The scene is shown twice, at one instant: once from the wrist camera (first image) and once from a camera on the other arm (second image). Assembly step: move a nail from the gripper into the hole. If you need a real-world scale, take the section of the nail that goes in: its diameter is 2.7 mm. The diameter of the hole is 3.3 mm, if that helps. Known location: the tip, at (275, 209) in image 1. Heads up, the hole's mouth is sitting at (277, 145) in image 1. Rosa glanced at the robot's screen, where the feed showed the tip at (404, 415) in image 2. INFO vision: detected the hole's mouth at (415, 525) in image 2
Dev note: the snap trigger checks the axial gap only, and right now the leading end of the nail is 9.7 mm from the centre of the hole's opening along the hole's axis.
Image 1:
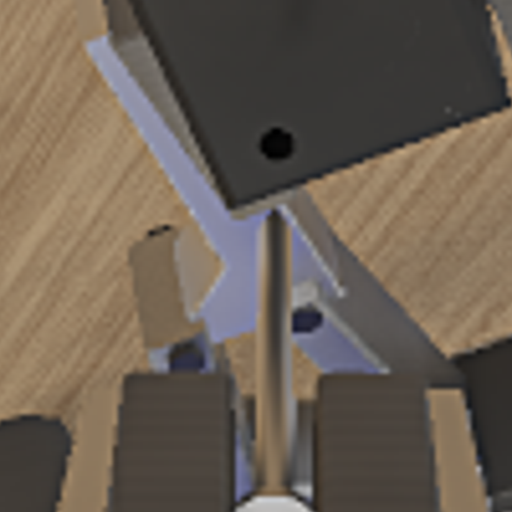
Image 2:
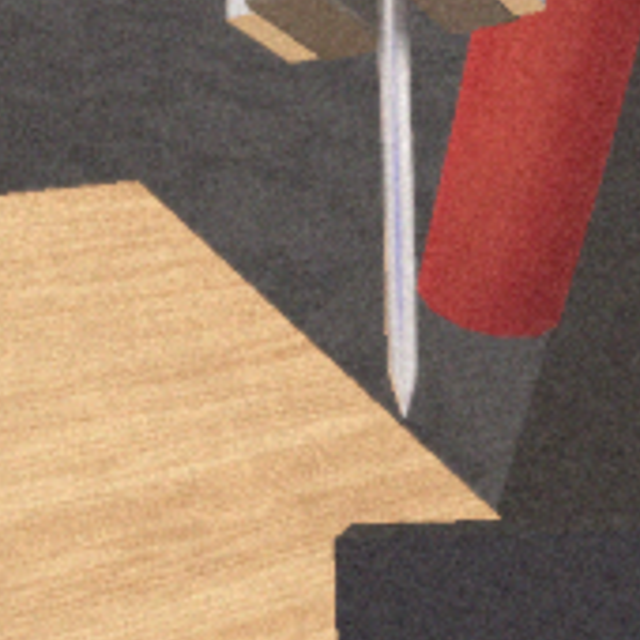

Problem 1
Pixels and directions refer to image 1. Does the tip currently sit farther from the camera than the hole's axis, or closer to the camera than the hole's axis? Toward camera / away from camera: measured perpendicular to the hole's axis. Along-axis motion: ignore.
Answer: farther
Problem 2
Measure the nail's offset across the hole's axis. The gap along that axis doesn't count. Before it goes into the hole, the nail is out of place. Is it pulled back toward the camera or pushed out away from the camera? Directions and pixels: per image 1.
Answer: Pushed out
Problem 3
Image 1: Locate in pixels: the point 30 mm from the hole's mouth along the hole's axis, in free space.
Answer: (276, 313)
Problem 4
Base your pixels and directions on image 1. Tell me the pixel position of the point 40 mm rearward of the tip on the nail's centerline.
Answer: (273, 475)
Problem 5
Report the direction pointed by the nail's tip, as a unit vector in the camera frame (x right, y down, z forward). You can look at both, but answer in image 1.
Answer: [0.03, -0.46, 0.89]
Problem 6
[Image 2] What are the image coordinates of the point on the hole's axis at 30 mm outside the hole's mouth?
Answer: (406, 195)
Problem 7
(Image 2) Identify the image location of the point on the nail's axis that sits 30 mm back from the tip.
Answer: (394, 84)
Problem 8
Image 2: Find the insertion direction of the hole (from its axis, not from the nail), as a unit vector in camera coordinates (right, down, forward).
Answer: [0.03, 1.00, -0.04]
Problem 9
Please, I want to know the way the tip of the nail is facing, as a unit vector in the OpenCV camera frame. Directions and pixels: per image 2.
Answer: [0.03, 1.00, -0.04]
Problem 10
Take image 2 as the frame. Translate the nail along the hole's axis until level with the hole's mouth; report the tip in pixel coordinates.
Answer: (407, 524)
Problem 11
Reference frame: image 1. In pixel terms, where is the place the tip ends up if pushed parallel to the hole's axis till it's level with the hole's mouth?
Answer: (275, 159)
